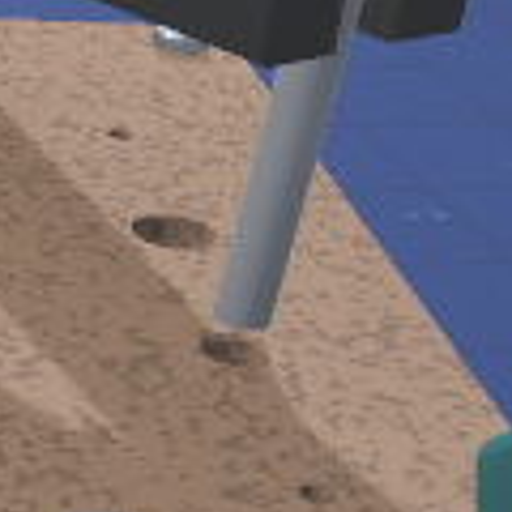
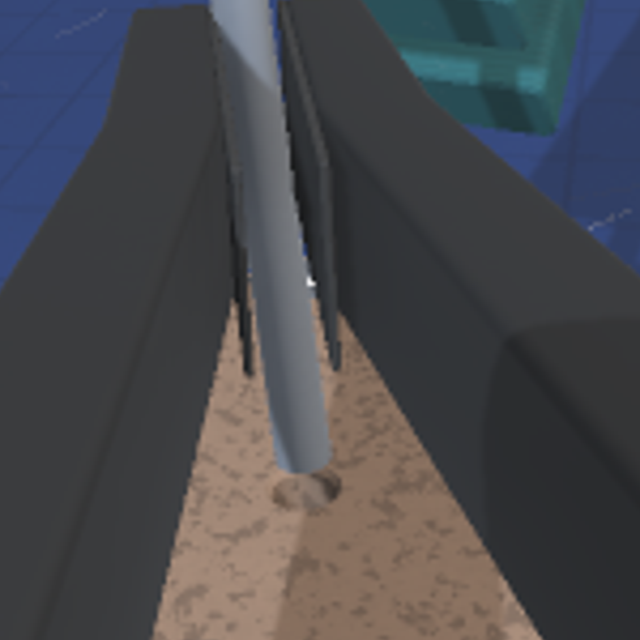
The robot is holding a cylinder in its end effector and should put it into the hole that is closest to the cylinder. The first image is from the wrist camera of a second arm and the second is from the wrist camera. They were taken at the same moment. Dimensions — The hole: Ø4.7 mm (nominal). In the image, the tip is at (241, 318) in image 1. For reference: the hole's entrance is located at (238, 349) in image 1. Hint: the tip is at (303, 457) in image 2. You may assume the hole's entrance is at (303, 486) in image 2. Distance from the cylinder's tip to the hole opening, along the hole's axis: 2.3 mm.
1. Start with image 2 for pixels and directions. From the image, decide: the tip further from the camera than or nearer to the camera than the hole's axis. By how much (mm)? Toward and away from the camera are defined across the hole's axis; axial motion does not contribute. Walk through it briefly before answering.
Image 2: tip at (303, 457), hole at (303, 486)
Image 1: tip at (241, 318), hole at (238, 349)
Let g be the gap along the axis, d the offset away from image 2's camera, and s the offset to the right in image 2
s ≈ 0.2 mm
In image 2 it looks 1.9 mm out along the axis: 0.84 g + 0.54 d = 1.9
In image 1 it looks 2.1 mm out along the axis: 0.91 g - 0.31 d - 0.29 s = 2.1
Solving: g = 2.3 mm, d = -0.1 mm
=> nearer, 0.1 mm
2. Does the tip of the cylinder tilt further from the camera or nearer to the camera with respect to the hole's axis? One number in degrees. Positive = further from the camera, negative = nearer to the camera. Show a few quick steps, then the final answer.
If it were straight, the cylinder would be seen about 58° from end-on
It's seen about 60° from end-on
Its top leans 60 - 58 = 2° further from the camera, so its tip points nearer to the camera
=> -2
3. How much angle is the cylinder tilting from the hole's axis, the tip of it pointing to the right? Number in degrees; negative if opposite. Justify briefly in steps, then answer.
Tip at (303, 457)
30 mm back along its center line: (246, 52)
If it were straight, that would be at (263, 54)
The difference has a component of 16.5 px to the left
At about 14.23 px/mm, that's 16.5 / 14.23 = 1.2 mm
Its top leans asin(1.2 / 30) = 2° that way, so its tip points to the right
=> 2
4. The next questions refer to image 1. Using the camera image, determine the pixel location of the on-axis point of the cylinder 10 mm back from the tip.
(278, 181)
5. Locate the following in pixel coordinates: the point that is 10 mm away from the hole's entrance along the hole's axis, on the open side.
(268, 214)
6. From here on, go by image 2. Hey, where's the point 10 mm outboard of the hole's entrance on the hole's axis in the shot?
(290, 355)
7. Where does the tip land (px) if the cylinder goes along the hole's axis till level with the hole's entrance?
(306, 488)
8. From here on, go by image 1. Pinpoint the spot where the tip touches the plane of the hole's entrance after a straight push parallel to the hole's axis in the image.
(234, 348)
